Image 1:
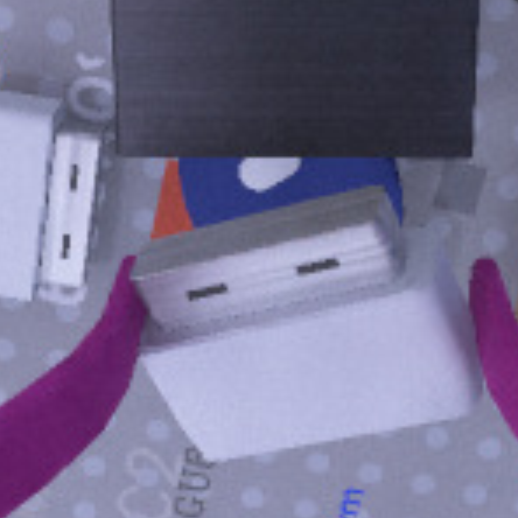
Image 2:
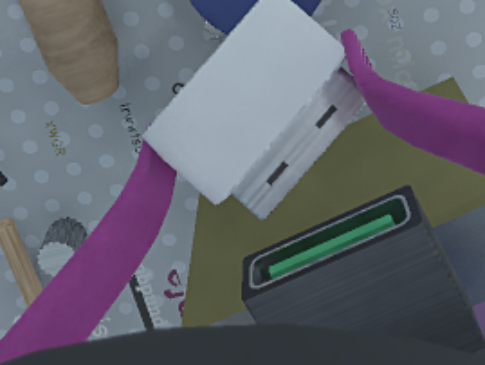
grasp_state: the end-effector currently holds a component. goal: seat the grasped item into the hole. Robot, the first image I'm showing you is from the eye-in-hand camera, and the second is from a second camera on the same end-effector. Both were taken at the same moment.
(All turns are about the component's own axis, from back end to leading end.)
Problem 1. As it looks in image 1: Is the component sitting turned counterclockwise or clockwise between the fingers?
clockwise
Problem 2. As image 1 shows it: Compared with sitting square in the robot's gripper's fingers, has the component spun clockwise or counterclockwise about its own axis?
clockwise
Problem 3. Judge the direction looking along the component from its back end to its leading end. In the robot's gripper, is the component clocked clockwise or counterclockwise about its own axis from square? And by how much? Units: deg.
counterclockwise, 9°
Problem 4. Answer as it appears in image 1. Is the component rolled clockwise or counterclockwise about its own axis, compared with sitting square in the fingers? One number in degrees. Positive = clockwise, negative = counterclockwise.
9
